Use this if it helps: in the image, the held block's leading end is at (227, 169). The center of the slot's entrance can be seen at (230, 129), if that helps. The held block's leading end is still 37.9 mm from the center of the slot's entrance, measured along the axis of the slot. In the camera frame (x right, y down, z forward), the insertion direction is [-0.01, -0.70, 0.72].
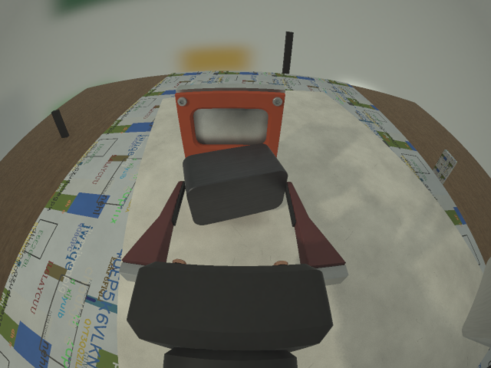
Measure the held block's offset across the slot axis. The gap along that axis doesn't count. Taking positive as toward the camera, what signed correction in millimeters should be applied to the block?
+8 mm

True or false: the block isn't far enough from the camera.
False

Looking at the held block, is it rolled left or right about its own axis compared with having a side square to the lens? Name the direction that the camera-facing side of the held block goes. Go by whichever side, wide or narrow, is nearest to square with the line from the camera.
Right

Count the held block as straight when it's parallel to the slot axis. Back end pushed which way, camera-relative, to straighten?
Away from the camera.

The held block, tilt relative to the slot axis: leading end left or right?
Left

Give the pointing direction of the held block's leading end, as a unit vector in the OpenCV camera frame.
[-0.30, -0.65, 0.70]

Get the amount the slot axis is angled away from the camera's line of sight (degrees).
29°

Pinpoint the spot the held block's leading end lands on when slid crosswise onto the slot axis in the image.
(227, 158)

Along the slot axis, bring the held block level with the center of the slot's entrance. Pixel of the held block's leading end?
(230, 138)

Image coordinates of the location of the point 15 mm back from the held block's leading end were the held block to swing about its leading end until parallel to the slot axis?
(226, 185)
